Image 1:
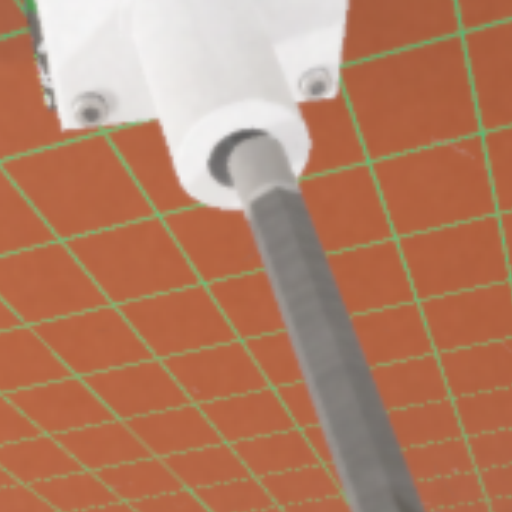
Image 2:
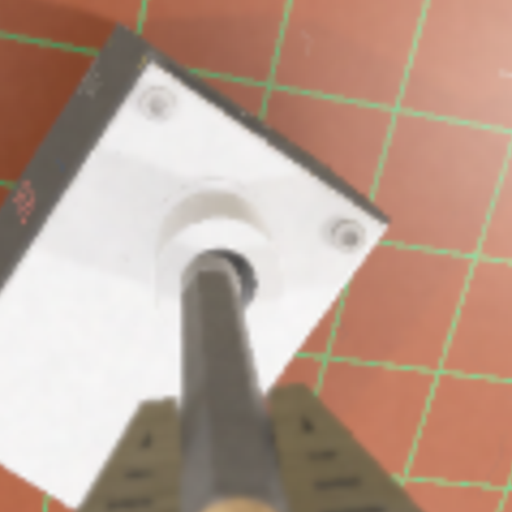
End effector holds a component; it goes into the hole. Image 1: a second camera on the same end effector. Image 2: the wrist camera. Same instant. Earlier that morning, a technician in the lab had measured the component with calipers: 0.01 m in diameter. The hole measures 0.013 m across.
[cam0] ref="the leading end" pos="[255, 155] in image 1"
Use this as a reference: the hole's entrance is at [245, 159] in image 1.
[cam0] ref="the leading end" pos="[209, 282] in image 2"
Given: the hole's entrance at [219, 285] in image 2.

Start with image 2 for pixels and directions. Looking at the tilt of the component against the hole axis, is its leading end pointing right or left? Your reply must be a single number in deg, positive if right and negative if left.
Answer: 0.0
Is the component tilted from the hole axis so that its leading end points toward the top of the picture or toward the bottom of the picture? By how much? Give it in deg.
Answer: 0.0°
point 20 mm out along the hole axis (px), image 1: [278, 249]
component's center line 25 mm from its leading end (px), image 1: [297, 270]
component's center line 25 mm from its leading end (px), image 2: [213, 317]
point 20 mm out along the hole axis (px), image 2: [223, 312]
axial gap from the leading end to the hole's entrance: 0 mm
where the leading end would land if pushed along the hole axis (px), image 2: [209, 282]
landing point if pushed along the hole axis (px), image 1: [255, 155]
